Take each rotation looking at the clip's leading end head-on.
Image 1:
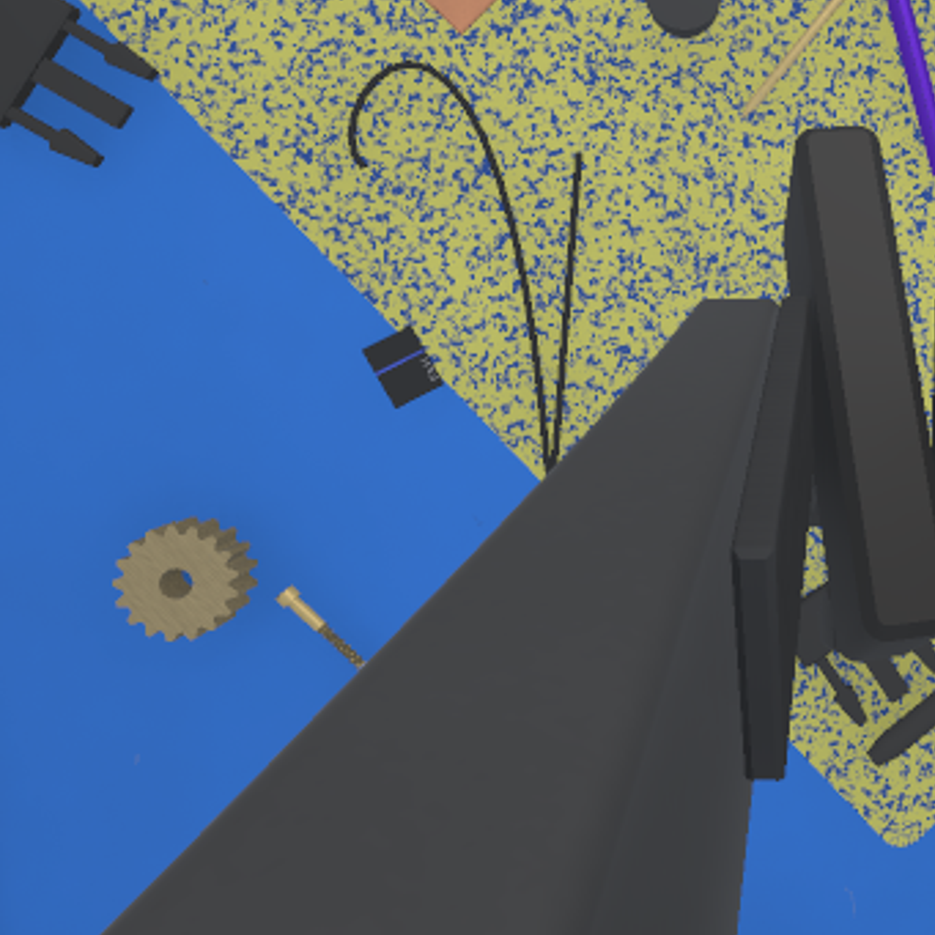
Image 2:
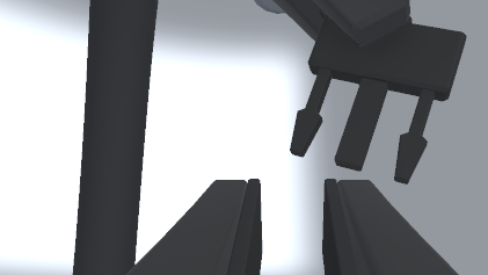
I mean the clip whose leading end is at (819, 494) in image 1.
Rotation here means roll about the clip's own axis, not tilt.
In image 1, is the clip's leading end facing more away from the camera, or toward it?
away

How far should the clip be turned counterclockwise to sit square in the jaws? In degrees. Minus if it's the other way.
9
